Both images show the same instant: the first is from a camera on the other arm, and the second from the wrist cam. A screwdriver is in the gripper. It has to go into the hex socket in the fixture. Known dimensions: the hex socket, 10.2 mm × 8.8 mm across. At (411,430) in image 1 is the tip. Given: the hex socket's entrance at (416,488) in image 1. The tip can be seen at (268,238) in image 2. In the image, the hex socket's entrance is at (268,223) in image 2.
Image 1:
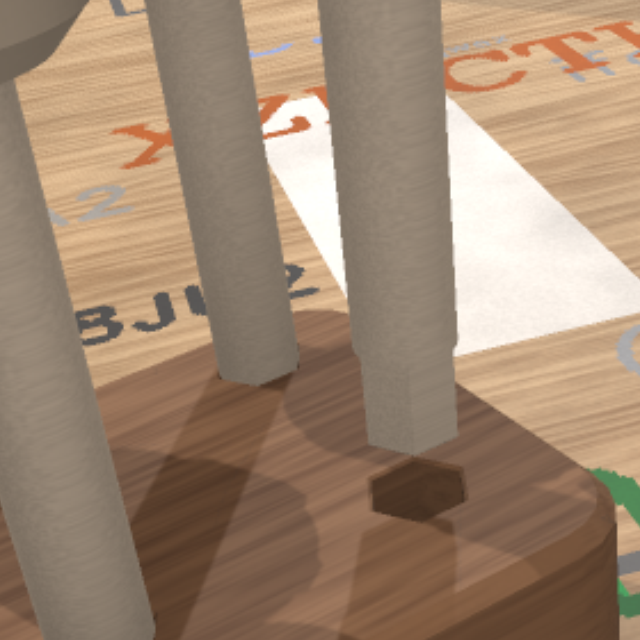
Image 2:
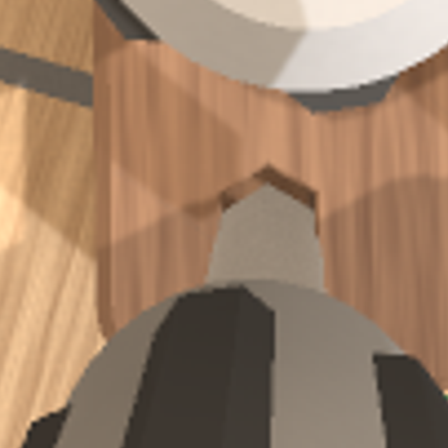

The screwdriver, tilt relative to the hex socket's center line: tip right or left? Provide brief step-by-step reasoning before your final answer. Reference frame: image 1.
Tip at (411,430)
30 mm back along its center line: (389,134)
If it were straight, that would be at (376,131)
The difference has a component of 12.6 px right
At about 12.12 px/mm, that's 12.6 / 12.12 = 1.0 mm
Its rear end leans asin(1.0 / 30) = 2° that way, so its tip points left
So: Left
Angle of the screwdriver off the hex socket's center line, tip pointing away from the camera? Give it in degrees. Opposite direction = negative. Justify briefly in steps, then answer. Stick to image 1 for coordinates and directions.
If it were straight, the screwdriver would be seen about 56° from end-on
It's seen about 55° from end-on
Its rear end leans 56 - 55 = 1° towards the camera, so its tip points away from the camera
So: +1
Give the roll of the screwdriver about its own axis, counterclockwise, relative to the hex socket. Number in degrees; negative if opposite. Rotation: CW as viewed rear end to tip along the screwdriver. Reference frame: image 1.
0
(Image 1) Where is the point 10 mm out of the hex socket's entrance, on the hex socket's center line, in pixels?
(406,401)
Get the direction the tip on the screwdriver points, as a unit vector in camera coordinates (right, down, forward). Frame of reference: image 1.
[0.11, 0.84, 0.53]
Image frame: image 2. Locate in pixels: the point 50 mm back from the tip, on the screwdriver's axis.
(257,407)
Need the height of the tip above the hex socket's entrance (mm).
6.9 mm
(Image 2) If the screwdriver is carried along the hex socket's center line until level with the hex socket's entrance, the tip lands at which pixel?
(266,223)
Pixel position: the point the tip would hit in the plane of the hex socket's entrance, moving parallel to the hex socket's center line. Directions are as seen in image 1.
(418,489)
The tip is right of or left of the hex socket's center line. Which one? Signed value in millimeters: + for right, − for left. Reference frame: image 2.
-0.2
